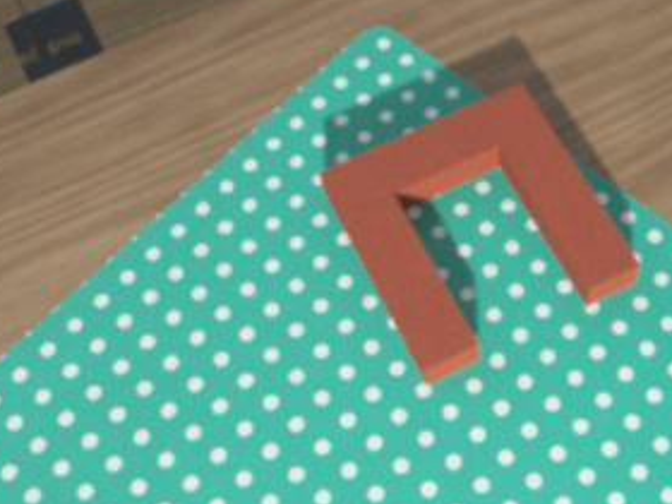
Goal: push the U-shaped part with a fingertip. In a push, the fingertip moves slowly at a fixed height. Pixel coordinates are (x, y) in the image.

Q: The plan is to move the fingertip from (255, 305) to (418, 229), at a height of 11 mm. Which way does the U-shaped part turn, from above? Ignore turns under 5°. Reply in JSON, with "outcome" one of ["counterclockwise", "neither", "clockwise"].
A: {"outcome": "neither"}
